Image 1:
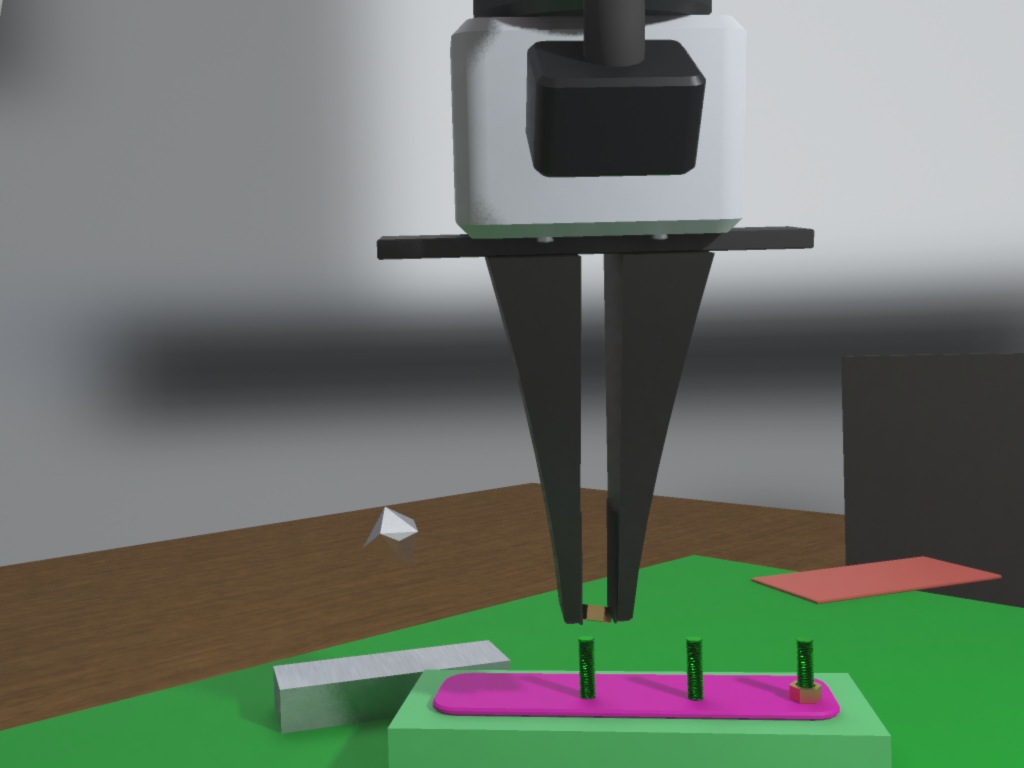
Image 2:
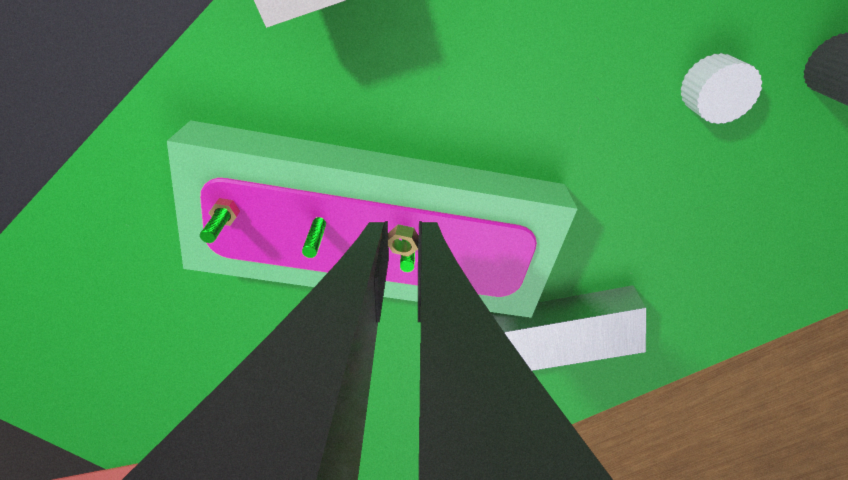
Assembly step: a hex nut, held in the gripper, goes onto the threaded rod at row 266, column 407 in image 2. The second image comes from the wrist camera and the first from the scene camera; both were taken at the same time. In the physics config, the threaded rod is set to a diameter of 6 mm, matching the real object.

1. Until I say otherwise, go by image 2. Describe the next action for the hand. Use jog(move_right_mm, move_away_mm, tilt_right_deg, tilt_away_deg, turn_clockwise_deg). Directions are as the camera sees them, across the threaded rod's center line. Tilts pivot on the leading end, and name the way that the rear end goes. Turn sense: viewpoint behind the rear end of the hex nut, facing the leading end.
jog(1.6, 23.3, 8, -14, 0)
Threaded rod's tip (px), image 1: (586, 638)
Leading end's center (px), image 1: (594, 621)
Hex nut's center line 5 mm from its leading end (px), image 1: (596, 605)
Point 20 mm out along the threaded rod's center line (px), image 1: (584, 582)
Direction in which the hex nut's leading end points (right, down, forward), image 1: [-0.12, 0.97, -0.22]
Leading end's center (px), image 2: (404, 234)
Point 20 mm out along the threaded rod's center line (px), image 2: (405, 300)
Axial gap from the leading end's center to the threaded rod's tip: 12.4 mm
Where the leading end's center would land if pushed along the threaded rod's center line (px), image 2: (406, 215)
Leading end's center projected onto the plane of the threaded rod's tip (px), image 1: (595, 657)

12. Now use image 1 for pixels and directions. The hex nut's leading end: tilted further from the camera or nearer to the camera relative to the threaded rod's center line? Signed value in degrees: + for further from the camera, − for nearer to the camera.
-14

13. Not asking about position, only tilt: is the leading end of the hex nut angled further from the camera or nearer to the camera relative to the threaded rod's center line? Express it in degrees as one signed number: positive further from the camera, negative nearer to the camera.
-14
